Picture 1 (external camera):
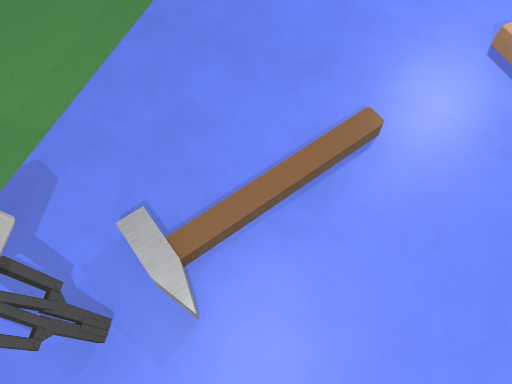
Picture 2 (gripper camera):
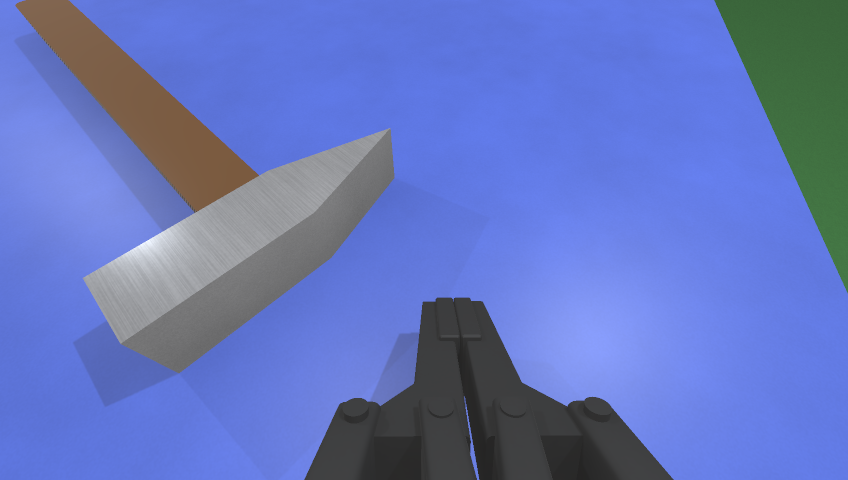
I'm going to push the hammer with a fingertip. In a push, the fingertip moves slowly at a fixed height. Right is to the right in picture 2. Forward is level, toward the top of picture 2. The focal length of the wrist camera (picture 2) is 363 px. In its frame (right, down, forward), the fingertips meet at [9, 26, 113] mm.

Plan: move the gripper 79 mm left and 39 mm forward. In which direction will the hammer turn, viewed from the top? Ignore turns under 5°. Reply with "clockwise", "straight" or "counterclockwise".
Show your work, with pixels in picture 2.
The push goes from [452, 323] to [235, 222].
In picture 2, it goes mostly left.
The center of mass is at [235, 217]. Projected to the push's height, it's at [240, 224].
The push's line passes through the center of mass.
Pushing left, through the center of mass, slides it with almost no turn.
Answer: straight
